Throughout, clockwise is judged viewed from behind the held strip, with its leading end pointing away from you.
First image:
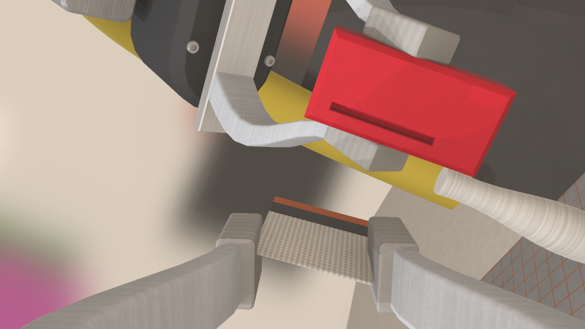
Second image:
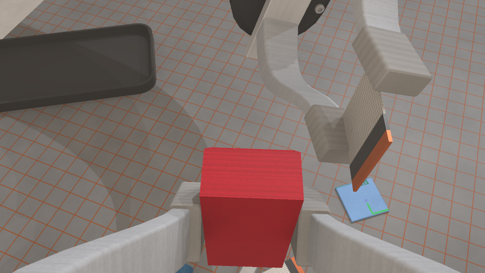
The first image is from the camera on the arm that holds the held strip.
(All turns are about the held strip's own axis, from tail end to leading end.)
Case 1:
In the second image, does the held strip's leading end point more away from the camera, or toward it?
Toward

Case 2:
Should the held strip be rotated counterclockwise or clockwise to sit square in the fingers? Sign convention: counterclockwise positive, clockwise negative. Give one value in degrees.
12
